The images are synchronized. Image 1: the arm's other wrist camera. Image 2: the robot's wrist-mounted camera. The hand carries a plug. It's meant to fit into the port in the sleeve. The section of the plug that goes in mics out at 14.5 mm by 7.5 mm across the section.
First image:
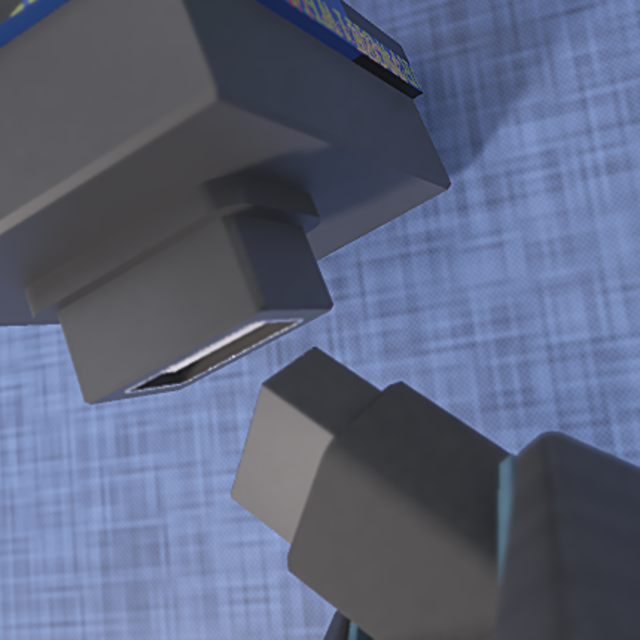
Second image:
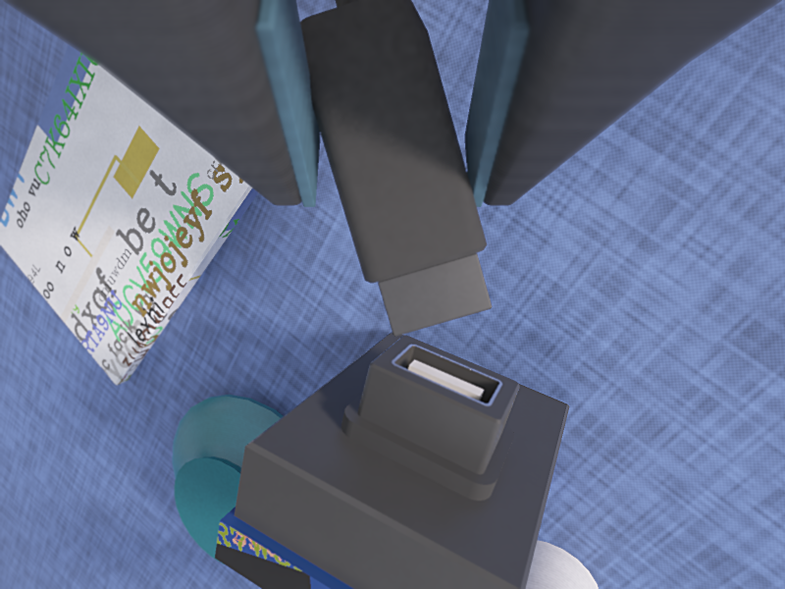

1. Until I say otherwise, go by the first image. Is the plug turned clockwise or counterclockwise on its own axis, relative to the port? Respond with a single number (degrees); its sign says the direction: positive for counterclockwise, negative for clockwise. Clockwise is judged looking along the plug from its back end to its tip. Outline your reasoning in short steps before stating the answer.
Across its tip, its midline runs from x=243, y=442 to x=297, y=400
Matched to the port, that would run from x=249, y=428 to x=291, y=413
So it's rolled about 24° counterclockwise
So: 24
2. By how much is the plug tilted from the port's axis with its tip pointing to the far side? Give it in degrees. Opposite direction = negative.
18
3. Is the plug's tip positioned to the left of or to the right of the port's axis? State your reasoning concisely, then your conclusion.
Tip at x=271, y=420, port at x=216, y=354
Gap along the axis ≈ 8.0 mm
Pushed straight in, it lands at x=242, y=340
Its miss has a component of 28.8 px right
Scale that way ≈ 11.08 px/mm
Offset = 28.8 / 11.08 = 2.6 mm
So: right
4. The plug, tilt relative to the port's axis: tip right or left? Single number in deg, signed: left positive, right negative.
30
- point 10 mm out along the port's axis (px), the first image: x=252, y=454
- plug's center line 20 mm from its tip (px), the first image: x=449, y=549
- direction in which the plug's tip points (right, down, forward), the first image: [-0.83, -0.47, 0.28]
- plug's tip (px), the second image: x=441, y=319
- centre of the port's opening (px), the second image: x=447, y=372
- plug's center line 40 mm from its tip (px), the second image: x=363, y=49
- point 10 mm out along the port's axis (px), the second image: x=466, y=314
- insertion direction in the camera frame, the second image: [-0.23, 0.90, 0.37]
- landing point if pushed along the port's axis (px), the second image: x=427, y=365
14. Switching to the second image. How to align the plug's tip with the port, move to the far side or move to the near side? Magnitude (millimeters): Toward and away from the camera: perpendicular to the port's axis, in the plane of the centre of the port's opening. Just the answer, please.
near side, 0.4 mm
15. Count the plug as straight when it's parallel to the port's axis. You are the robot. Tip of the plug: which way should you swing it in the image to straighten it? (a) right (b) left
b
